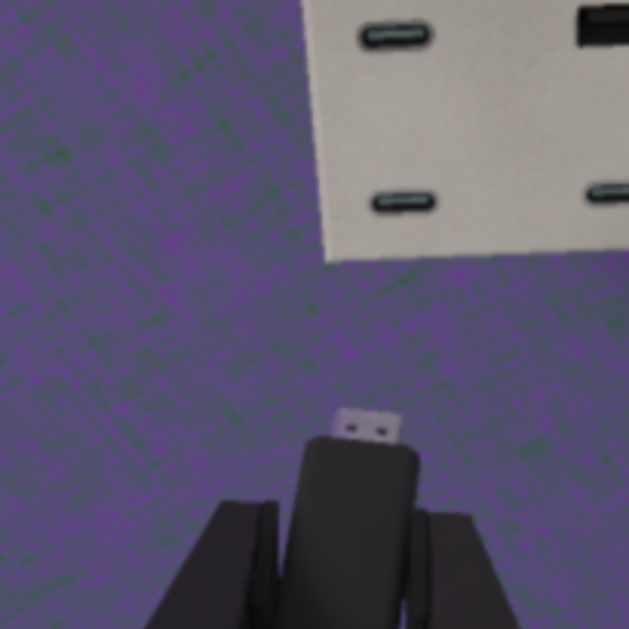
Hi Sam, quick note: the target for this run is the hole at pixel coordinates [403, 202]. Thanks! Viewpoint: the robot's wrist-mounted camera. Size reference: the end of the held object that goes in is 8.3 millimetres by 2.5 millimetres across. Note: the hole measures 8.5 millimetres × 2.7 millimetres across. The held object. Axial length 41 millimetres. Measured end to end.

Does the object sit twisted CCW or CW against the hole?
It sits twisted 6° CW.
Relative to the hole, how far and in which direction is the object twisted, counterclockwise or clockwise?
It's twisted 6° clockwise.
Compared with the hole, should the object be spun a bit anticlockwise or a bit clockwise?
anticlockwise
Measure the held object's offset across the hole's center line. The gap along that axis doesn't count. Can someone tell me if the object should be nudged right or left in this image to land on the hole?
It should be nudged right.
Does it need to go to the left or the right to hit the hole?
right
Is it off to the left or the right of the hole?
left
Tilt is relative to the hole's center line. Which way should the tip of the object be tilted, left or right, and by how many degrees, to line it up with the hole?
Left, 5 degrees
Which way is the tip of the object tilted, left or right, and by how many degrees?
Right, 5 degrees
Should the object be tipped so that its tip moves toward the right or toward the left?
Its tip should move toward the left.
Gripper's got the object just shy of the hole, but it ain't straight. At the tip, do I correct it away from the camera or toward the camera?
Away
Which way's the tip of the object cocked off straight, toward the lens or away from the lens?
Toward
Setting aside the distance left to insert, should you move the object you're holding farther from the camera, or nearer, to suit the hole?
Nearer
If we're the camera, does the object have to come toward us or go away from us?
toward us
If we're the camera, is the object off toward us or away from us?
away from us
